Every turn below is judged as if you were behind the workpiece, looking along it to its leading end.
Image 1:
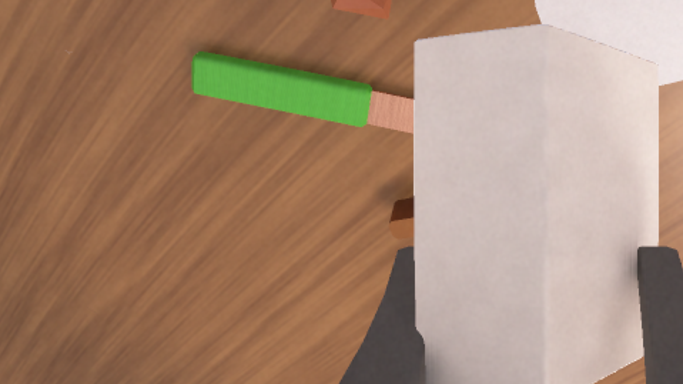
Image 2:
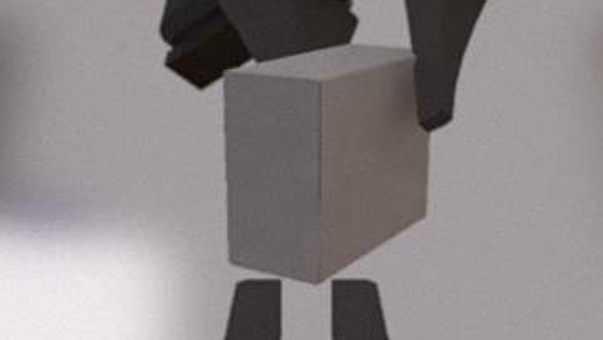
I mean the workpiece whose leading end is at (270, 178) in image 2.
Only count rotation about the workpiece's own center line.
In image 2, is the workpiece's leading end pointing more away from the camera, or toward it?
toward
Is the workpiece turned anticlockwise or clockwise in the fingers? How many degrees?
anticlockwise, 30°
